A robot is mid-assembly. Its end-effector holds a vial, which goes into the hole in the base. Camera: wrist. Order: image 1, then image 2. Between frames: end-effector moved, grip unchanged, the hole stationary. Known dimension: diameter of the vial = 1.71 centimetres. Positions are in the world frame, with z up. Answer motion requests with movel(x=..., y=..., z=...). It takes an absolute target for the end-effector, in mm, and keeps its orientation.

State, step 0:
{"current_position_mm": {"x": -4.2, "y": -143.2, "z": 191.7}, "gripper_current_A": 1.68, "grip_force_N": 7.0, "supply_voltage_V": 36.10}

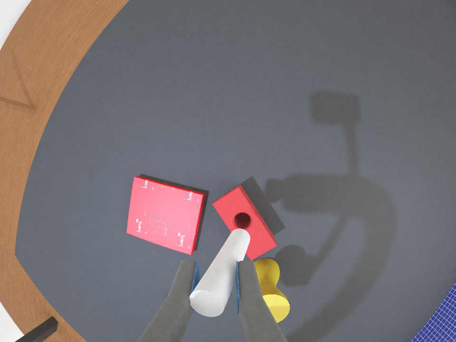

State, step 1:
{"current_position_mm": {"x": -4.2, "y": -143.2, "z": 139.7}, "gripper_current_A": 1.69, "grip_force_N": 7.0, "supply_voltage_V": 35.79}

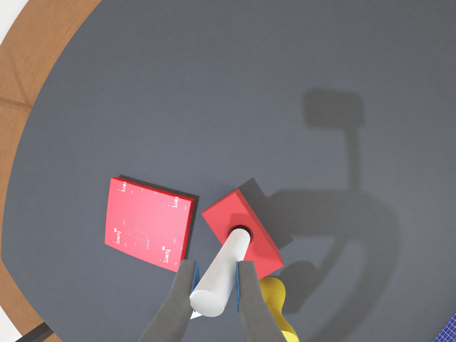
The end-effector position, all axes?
{"x": -4.2, "y": -143.2, "z": 139.7}
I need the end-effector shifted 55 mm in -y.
movel(x=-4.2, y=-198.2, z=139.7)
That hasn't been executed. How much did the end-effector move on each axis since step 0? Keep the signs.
{"x": 0.0, "y": 0.0, "z": -52.0}
